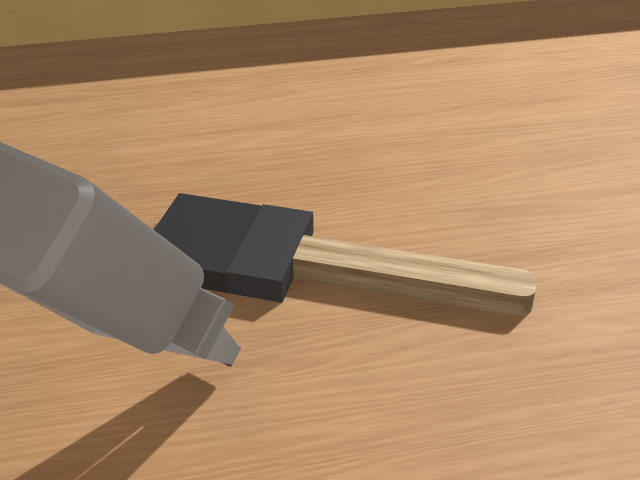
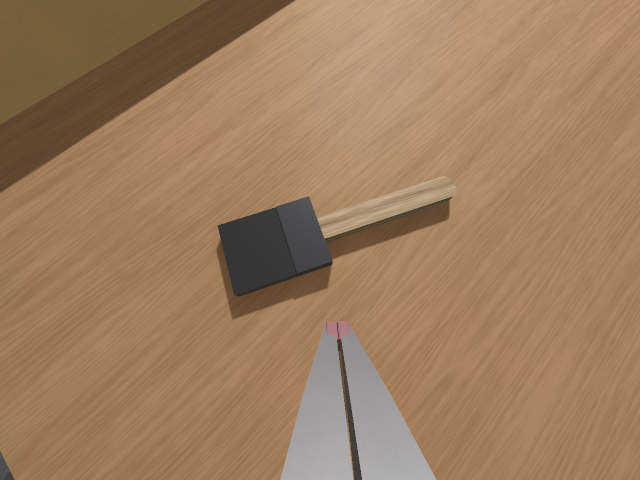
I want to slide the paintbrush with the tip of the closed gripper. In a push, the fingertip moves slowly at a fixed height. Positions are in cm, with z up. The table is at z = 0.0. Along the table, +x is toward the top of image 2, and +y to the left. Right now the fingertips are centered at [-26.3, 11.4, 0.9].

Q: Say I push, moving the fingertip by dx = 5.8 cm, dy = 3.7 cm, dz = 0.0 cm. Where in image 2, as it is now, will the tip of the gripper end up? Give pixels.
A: [284, 243]

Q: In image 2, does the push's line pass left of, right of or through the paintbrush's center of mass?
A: Left of it

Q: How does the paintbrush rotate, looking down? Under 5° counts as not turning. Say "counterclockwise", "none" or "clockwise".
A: clockwise

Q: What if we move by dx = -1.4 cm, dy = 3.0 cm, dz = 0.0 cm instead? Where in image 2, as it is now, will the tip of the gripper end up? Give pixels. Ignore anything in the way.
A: [290, 350]

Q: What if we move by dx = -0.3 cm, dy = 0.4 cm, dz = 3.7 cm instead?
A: [334, 334]

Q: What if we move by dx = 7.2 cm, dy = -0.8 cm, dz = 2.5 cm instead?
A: [349, 211]

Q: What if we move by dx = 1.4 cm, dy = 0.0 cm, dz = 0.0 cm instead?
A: [336, 305]
